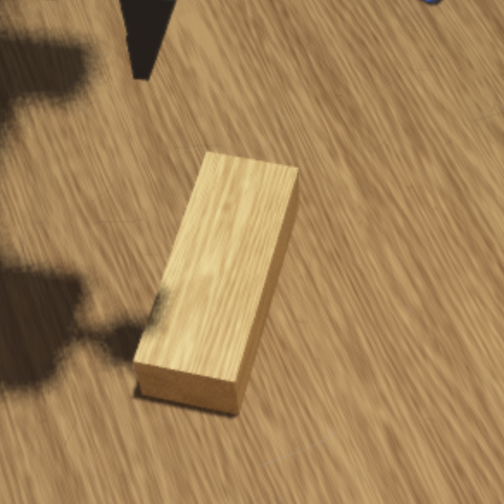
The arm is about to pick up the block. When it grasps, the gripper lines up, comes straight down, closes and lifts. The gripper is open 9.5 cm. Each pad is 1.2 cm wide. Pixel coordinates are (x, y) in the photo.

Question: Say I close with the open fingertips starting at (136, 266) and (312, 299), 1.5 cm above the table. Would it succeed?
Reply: Yes
